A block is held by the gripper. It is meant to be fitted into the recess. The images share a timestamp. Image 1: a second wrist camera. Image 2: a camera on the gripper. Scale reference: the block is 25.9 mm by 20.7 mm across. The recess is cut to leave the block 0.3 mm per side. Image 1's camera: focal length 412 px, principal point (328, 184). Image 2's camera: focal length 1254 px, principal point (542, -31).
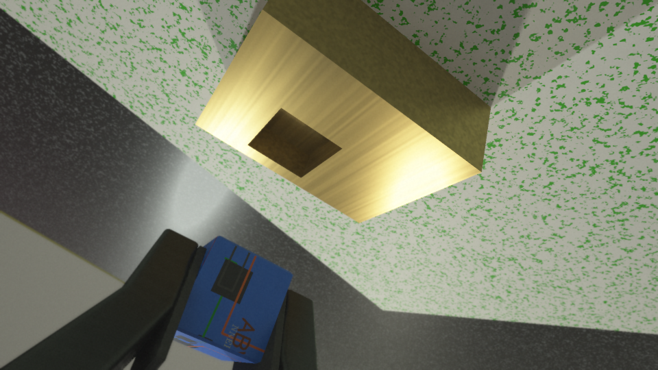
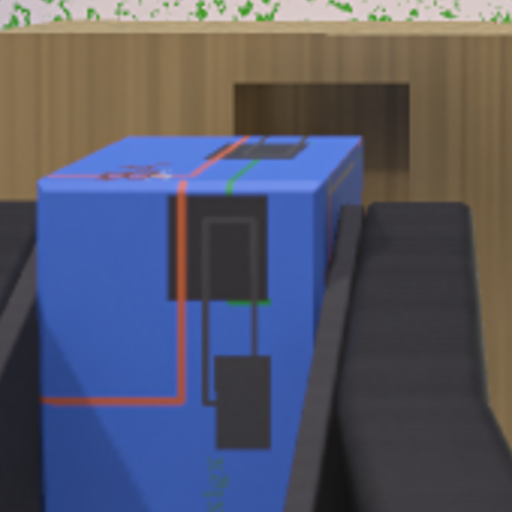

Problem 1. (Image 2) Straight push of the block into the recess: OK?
Yes. It's lined up and straight, so slide it straight in.
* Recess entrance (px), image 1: (292, 146)
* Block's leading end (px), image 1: (239, 262)
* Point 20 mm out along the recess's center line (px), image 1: (267, 199)
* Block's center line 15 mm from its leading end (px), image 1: (213, 318)
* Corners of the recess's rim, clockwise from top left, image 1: (281, 107), (342, 148), (301, 177), (247, 145)
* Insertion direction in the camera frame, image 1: [0.30, -0.81, 0.51]
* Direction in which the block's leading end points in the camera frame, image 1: [0.30, -0.81, 0.51]
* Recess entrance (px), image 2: (321, 192)
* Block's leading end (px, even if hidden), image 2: (247, 279)
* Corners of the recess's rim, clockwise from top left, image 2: (233, 82), (410, 83), (409, 300), (234, 300)
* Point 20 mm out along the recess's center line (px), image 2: (290, 229)
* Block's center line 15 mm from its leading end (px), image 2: (203, 331)
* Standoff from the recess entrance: 39.9 mm
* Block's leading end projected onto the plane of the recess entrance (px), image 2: (321, 191)
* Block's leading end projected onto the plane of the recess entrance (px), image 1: (292, 146)
